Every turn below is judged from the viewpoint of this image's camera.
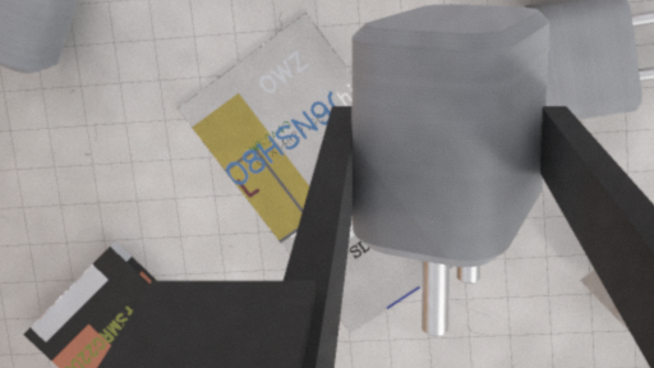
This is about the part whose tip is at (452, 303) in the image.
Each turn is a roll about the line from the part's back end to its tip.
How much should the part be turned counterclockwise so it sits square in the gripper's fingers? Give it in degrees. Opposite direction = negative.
22
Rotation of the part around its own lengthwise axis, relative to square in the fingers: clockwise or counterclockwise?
Clockwise
